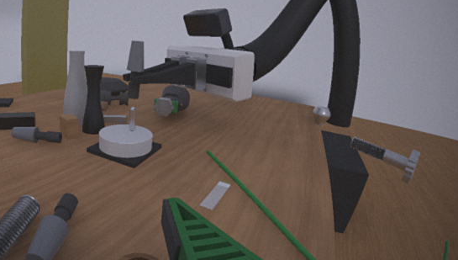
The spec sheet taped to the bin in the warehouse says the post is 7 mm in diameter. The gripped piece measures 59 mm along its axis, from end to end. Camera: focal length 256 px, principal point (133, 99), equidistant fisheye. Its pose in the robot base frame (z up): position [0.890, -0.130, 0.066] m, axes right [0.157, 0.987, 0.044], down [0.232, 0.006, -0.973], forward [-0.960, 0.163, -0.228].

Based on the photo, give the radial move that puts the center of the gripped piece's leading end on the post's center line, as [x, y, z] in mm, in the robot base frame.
[2.9, 0.3, 0.0]
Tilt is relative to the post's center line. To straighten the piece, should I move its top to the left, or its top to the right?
Top to the left
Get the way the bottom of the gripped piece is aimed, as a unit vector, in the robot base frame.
[-0.06, -0.03, -1.00]
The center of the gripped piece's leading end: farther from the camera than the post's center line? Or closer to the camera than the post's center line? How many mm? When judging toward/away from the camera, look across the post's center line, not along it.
Can't tell exactly from this view: probably between 8 mm closer and 9 mm farther. I'd look again from closer, or from another side.
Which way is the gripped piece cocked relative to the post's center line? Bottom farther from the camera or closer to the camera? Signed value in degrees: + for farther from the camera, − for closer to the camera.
3
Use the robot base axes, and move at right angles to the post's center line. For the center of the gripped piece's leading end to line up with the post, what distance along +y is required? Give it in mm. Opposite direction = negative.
0
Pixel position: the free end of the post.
(133, 107)
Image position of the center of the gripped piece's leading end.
(133, 97)
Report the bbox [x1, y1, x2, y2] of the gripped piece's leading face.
[127, 95, 138, 99]
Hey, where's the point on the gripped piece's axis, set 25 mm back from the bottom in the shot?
(135, 74)
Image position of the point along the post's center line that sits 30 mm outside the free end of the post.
(134, 79)
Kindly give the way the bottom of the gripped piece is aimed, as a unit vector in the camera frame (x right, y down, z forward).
[-0.08, 0.96, 0.29]
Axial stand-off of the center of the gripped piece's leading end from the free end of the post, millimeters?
10 mm
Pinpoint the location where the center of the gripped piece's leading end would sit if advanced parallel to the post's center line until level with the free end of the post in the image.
(132, 107)
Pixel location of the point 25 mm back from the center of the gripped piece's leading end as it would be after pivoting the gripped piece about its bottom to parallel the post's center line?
(134, 73)
